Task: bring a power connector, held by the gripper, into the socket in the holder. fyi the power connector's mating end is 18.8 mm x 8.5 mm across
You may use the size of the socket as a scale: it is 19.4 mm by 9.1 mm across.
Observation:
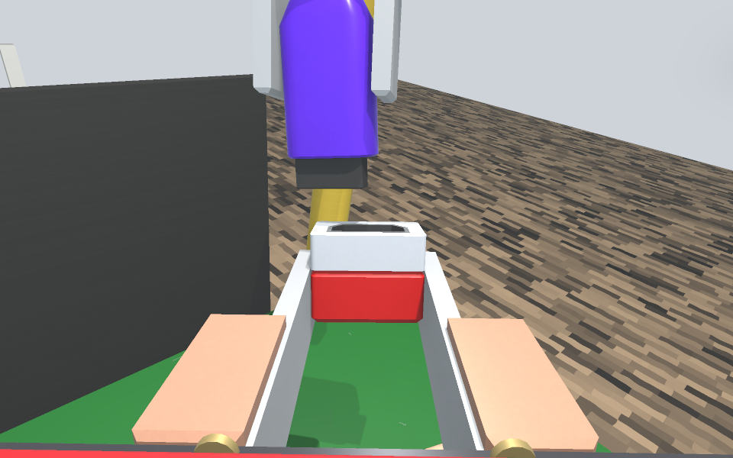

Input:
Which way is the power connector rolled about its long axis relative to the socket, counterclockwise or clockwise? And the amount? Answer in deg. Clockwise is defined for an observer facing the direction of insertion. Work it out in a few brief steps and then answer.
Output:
Across its tip, its midline runs from (303, 187) to (367, 187)
Matched to the socket, that would run from (300, 188) to (368, 185)
So it's rolled about 16° clockwise
Answer: clockwise, 16°
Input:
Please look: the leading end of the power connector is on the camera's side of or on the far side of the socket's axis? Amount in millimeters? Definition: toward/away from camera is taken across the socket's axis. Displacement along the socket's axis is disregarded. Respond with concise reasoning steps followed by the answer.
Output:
Tip at (334, 187), socket at (367, 228)
Gap along the axis ≈ 10.5 mm
Pushed straight in, it lands at (334, 224)
Its miss has a component of 3.5 px away from the camera
Scale that way ≈ 0.71 px/mm
Offset = 3.5 / 0.71 = 4.9 mm
Answer: far side, 4.9 mm
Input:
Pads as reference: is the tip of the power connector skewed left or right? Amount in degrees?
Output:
right, 4°
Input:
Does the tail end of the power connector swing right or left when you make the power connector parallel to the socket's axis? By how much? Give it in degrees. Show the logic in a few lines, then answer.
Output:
Tip at (334, 187)
30 mm back along its center line: (329, 73)
If it were straight, that would be at (334, 73)
The difference has a component of 5.0 px left
At about 3.8 px/mm, that's 5.0 / 3.8 = 1.3 mm
Its tail end leans asin(1.3 / 30) = 2° that way, so its tip points right
Answer: right, 2°
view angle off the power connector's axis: 84°
